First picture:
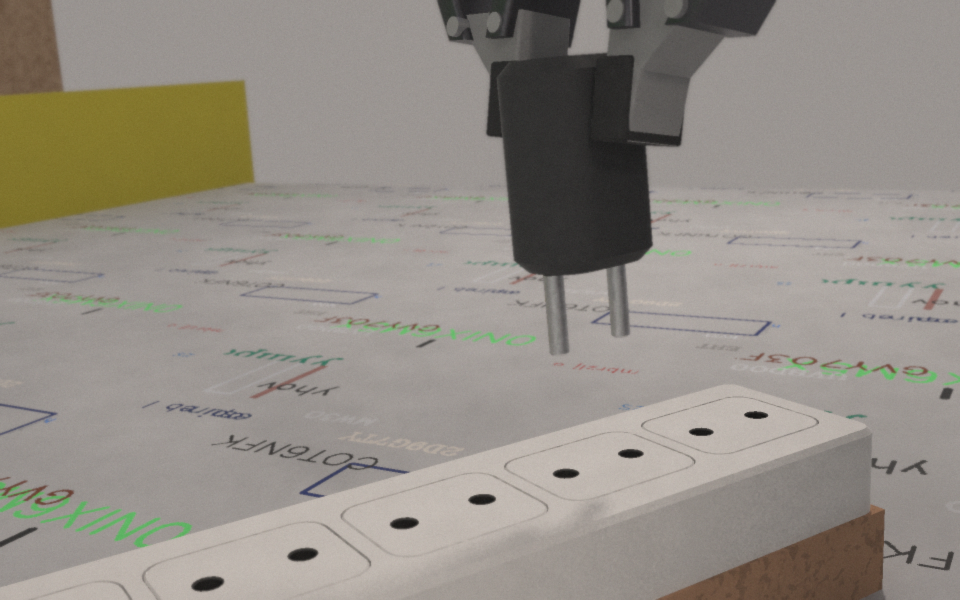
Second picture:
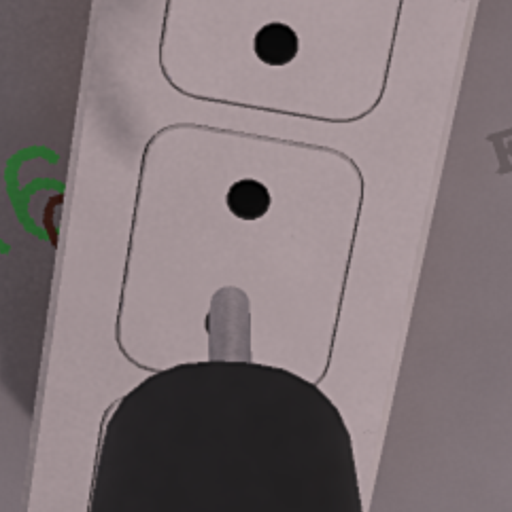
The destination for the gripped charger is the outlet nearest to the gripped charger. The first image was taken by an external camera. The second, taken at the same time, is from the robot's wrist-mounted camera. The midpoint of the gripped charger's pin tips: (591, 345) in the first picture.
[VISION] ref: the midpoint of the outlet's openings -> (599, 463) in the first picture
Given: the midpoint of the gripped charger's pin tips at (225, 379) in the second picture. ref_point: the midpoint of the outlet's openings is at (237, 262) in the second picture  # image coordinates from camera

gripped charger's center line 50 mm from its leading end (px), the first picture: (573, 119)
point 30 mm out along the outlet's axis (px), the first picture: (595, 337)
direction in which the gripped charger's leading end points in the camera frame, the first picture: [0.10, 0.98, 0.18]
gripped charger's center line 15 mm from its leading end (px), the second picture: (223, 470)
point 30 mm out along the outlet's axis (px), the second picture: (222, 397)
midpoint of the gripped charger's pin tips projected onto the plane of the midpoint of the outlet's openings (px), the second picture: (238, 254)
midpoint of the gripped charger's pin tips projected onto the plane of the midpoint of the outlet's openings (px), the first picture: (595, 464)
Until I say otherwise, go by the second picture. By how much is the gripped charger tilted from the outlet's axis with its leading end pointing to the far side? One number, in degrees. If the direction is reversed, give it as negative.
0.7
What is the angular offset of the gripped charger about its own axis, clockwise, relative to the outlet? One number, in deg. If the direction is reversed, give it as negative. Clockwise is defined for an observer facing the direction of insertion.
-6.0
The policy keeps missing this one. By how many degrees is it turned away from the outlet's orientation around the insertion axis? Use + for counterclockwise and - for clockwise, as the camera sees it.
6.0°
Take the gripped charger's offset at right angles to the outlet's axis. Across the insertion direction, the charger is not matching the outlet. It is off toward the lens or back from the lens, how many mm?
Toward the lens, 1.2 mm.
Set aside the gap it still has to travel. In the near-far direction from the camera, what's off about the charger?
It's too near the camera.
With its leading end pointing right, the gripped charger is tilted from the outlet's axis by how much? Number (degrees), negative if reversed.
-3.2
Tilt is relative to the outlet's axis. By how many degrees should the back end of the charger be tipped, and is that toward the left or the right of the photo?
3.2°, toward the left.
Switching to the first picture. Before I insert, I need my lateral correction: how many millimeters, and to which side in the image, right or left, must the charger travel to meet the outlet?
0.9 mm, right
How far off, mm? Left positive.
0.9 mm
